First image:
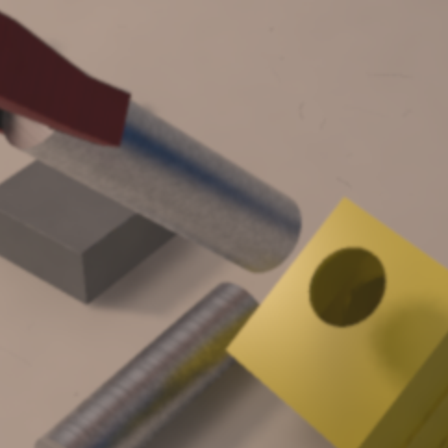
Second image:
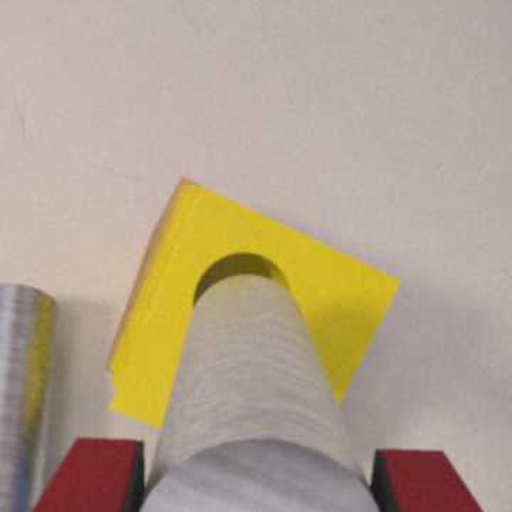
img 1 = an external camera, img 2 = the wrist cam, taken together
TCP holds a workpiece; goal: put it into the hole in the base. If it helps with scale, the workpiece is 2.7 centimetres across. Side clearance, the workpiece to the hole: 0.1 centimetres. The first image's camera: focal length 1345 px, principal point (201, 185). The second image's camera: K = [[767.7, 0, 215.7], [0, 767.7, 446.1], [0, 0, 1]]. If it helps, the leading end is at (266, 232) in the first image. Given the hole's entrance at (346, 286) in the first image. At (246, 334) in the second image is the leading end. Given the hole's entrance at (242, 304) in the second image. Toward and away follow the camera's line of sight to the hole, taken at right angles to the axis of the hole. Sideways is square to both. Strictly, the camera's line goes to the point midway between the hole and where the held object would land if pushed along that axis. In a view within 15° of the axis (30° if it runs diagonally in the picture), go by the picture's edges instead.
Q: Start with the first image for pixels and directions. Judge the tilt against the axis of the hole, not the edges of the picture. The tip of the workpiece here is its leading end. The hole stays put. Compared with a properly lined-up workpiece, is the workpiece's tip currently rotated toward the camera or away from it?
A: The tip is rotated 7° toward the camera.
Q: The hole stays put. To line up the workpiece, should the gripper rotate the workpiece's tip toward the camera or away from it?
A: Rotate the tip 7° away from the camera.
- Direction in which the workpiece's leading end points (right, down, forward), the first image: [0.63, 0.37, 0.68]
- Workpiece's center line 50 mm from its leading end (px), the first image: (164, 174)
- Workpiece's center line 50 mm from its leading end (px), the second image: (250, 403)
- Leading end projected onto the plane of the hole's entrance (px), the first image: (330, 282)
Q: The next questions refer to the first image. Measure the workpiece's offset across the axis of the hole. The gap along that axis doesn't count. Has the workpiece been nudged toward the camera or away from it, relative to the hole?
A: Away from it
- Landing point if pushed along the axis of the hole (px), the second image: (219, 302)
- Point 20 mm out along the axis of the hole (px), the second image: (255, 316)
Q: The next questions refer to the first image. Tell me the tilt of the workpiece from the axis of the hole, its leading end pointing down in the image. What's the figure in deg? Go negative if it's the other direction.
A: -6
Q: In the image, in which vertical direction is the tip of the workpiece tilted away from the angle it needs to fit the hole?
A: Up
